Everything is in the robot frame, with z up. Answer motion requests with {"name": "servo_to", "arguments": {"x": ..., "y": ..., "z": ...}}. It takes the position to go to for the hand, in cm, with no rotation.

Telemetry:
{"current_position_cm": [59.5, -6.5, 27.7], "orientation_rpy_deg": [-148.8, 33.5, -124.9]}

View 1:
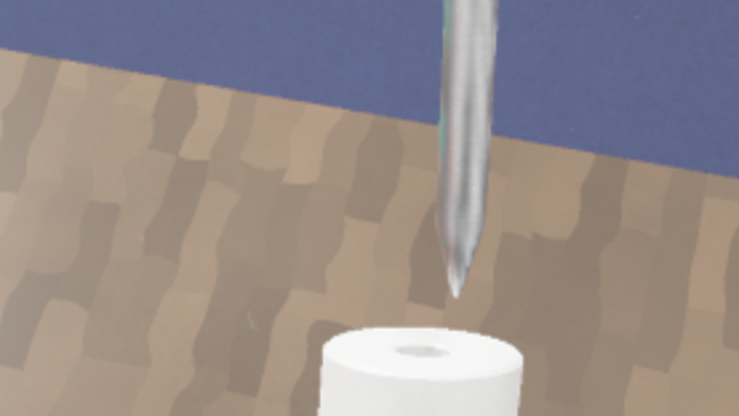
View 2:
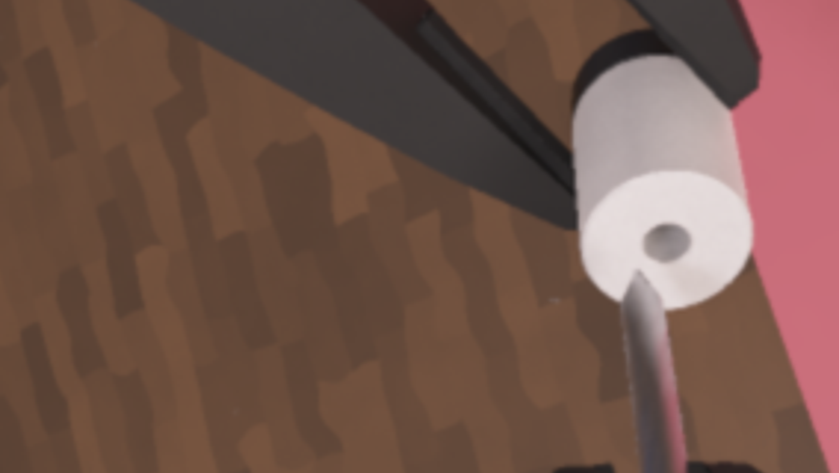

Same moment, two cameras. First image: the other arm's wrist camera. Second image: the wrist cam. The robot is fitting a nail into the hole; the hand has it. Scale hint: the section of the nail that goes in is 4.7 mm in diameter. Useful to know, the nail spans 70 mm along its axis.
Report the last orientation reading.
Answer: [-148.8, 33.5, -124.9]
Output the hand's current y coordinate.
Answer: -6.5 cm
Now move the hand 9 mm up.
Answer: {"name": "servo_to", "arguments": {"x": 59.5, "y": -6.5, "z": 28.6}}
